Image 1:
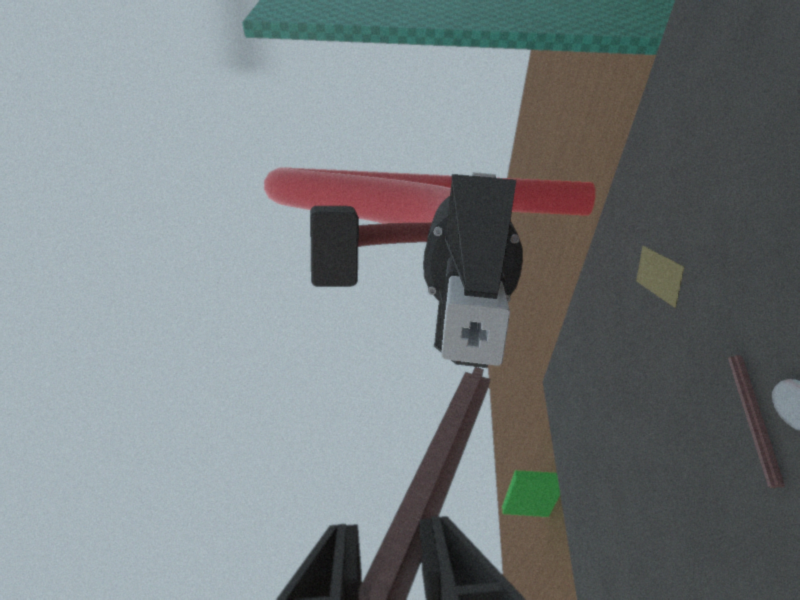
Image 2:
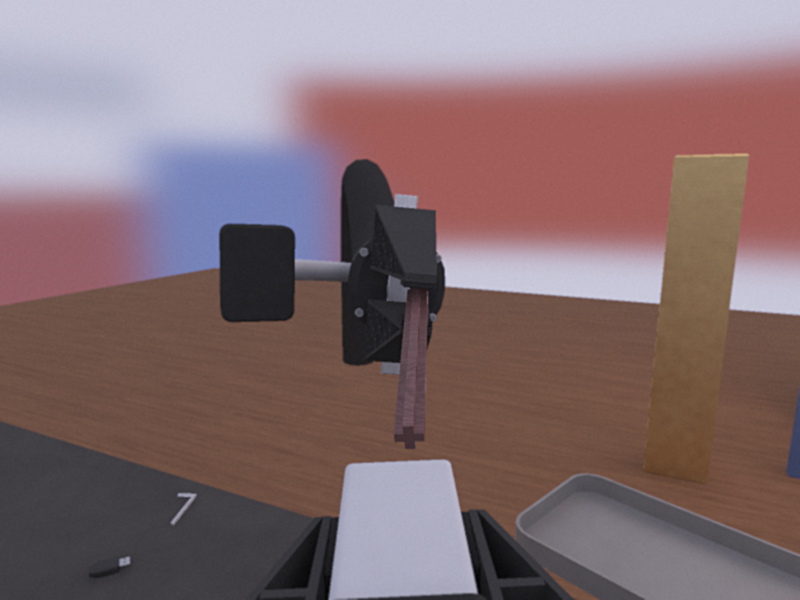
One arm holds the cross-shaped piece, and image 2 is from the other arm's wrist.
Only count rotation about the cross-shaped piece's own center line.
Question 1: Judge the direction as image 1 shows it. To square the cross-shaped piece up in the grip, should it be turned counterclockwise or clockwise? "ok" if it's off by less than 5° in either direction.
counterclockwise
